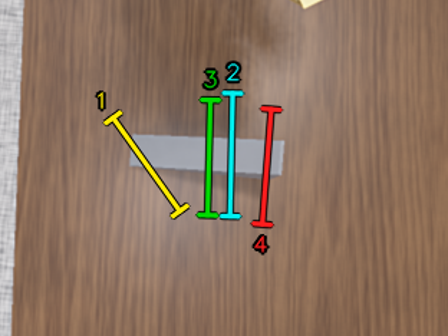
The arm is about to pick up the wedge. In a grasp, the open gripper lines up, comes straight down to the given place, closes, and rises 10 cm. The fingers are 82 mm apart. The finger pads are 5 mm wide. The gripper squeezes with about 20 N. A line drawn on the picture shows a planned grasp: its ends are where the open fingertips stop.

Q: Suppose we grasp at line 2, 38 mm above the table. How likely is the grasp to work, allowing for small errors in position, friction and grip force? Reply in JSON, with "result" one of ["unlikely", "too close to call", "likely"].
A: {"result": "unlikely"}
